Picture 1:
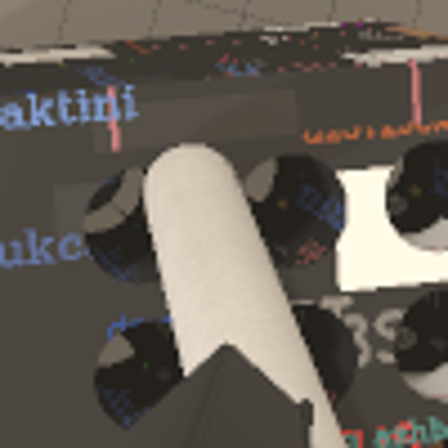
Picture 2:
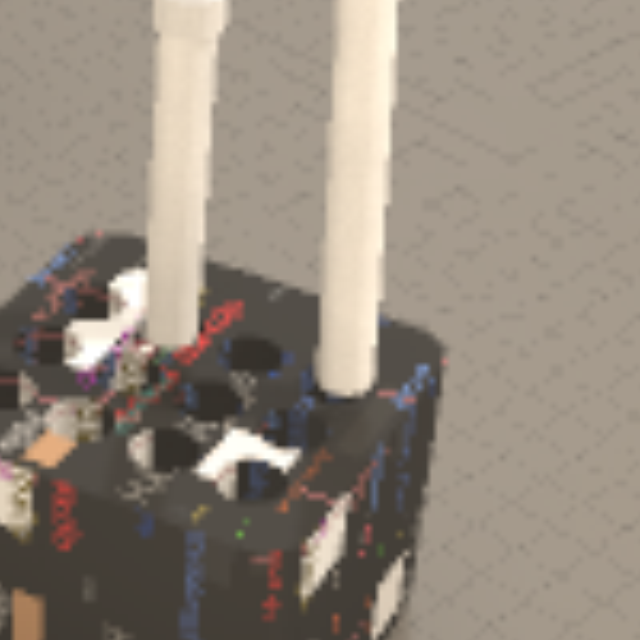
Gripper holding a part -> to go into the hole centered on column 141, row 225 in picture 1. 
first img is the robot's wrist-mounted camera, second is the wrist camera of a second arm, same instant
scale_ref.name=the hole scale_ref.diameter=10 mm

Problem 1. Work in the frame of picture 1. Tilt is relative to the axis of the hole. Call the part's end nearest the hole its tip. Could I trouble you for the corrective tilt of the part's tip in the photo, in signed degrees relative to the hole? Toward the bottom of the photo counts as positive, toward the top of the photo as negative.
+5°
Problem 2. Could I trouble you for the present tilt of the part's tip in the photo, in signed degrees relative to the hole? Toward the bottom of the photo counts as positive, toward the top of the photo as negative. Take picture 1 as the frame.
-5°
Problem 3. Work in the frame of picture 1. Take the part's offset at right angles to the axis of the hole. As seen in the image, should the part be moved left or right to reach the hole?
Left
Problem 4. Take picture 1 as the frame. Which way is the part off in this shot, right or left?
It's off to the right.
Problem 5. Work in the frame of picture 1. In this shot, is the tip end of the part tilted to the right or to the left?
It's tilted to the right.
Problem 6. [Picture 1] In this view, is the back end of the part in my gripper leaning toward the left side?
Yes
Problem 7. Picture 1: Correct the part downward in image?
Yes
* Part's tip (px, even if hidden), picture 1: [190, 189]
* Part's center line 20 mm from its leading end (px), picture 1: [207, 245]
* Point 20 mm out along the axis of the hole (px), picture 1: [180, 261]
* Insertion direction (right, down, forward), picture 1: [-0.24, -0.06, 0.97]
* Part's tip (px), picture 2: [344, 383]
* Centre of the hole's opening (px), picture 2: [332, 383]
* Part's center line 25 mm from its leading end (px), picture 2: [355, 222]
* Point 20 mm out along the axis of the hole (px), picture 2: [345, 267]
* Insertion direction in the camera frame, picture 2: [-0.04, 0.89, 0.46]
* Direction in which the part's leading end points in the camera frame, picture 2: [-0.02, 0.94, 0.33]
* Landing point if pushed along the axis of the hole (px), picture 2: [342, 403]
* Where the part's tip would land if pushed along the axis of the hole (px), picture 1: [182, 183]
